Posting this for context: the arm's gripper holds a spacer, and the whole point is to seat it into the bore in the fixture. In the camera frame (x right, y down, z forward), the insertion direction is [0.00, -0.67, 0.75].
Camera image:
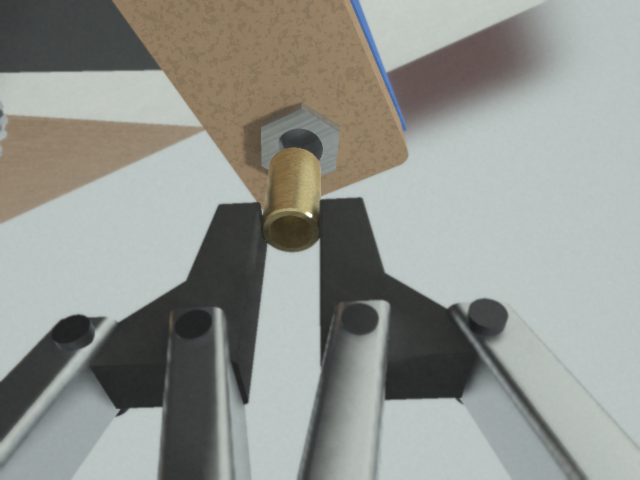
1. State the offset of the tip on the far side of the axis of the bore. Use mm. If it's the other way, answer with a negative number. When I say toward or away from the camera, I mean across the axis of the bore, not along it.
-5.3
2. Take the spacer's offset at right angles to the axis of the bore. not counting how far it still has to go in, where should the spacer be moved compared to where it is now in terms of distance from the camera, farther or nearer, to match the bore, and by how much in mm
farther, 5.3 mm
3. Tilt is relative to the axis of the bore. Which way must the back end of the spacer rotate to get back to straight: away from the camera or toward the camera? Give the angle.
Toward the camera, 2°
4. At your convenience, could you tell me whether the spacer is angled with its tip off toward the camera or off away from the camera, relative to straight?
Toward
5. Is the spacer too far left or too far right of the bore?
left
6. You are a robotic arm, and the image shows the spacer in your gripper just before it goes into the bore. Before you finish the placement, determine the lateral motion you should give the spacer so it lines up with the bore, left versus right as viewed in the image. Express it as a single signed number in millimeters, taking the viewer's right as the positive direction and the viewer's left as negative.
+0.7 mm
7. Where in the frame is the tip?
(294, 169)
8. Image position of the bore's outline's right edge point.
(322, 151)
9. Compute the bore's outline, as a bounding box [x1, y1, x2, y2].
[276, 128, 322, 169]
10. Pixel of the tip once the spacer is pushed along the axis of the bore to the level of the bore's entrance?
(297, 128)
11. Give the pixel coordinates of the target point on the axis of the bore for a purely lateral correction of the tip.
(297, 192)
